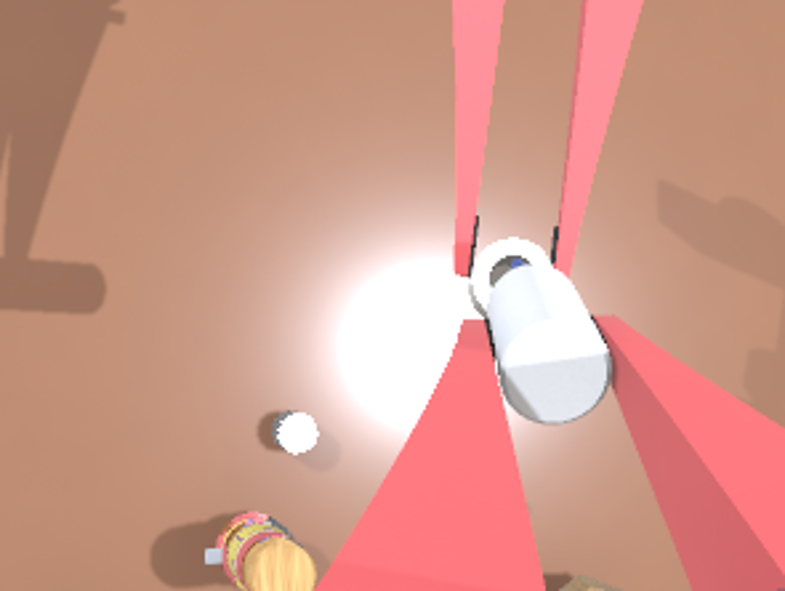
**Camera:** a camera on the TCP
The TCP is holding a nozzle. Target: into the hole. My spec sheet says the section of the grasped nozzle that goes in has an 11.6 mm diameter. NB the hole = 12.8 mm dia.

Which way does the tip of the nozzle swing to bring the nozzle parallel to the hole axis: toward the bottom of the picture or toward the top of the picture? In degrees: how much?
19° down
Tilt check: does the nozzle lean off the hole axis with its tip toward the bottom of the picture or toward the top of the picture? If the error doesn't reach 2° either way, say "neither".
Up
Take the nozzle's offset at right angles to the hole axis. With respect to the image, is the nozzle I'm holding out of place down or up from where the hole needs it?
up
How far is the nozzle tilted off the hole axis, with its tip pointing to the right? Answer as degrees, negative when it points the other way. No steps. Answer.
-1
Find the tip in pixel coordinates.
[516, 262]
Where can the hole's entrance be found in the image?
[513, 279]
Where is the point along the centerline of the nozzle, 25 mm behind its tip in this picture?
[526, 290]
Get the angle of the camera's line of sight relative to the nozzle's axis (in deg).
15
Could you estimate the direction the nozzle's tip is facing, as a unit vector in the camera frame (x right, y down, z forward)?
[-0.02, -0.18, 0.98]
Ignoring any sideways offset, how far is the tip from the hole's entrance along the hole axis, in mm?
Hard to tell from nearly end-on: probably 1 to 26 mm. A look from the side would settle it.
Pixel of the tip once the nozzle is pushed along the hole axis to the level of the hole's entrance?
[512, 266]
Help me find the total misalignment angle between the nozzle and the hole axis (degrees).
19
